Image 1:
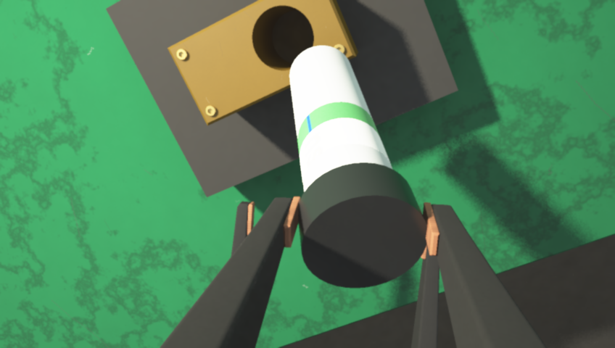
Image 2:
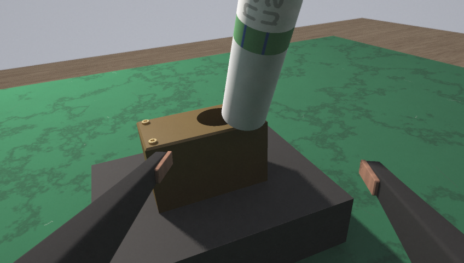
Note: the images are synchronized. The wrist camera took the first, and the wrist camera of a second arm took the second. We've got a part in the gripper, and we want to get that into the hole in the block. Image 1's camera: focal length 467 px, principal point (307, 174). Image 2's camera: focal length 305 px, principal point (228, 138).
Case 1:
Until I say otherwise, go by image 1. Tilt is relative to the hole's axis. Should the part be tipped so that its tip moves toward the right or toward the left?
Its tip should move toward the right.
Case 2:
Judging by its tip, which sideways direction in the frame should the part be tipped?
Right
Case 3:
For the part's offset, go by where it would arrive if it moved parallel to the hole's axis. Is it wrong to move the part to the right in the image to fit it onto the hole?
Yes
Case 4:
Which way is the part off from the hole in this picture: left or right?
right
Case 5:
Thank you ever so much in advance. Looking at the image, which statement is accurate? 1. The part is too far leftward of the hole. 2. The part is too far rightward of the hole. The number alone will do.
2
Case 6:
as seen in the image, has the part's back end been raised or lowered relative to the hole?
it's been lowered.
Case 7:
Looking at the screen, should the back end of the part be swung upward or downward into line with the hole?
upward
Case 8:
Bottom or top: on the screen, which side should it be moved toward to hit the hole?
top
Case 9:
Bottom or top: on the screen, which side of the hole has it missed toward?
bottom
